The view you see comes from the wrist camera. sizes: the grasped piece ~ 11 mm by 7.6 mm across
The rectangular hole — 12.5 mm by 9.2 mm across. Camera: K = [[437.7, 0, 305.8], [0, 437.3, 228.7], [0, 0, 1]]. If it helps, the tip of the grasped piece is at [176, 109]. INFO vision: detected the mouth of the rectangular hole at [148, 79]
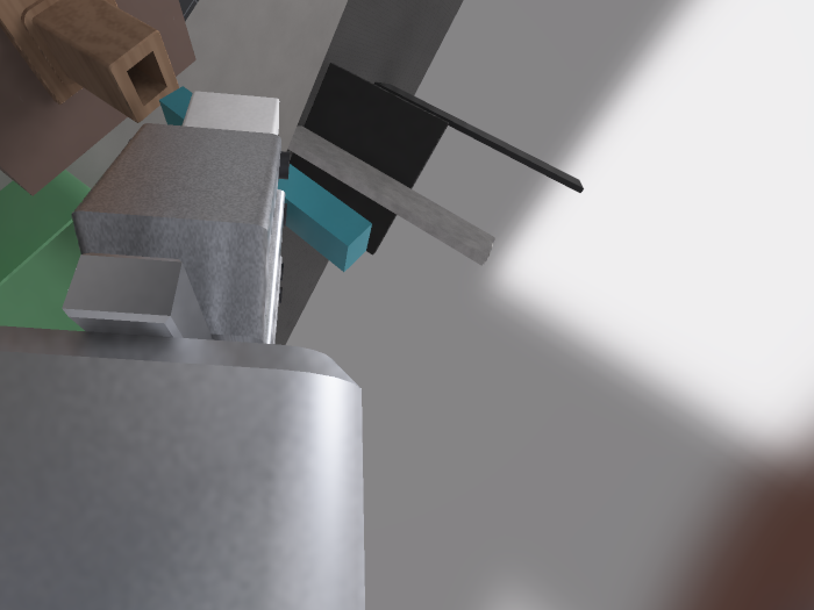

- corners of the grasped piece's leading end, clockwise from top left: [158, 100], [182, 86], [191, 118], [169, 131]
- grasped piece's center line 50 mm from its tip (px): [312, 214]
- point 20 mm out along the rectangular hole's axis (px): [203, 113]
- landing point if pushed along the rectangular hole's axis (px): [150, 93]
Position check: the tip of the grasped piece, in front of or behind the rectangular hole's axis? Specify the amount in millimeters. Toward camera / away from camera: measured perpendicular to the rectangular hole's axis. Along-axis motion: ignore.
behind, 3.1 mm
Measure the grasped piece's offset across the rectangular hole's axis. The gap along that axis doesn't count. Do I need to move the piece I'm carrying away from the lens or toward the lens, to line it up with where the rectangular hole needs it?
I need to move it toward the lens.
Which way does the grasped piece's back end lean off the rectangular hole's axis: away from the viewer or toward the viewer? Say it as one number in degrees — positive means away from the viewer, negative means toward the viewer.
-6
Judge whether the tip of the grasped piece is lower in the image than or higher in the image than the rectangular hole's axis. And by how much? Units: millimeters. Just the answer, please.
lower, 2.8 mm
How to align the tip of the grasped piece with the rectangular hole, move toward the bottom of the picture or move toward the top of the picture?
up
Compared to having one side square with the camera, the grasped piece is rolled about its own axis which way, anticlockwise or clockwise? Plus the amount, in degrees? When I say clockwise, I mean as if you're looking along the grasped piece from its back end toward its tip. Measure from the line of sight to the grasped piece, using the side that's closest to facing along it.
clockwise, 28°
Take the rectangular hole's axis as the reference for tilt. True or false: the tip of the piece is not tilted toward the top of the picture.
False
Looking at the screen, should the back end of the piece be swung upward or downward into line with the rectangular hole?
upward
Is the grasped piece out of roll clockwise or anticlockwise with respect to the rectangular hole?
clockwise
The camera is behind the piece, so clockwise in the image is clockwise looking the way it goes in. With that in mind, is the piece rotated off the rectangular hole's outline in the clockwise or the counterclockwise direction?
It's rotated off in the clockwise direction.
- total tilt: 8°
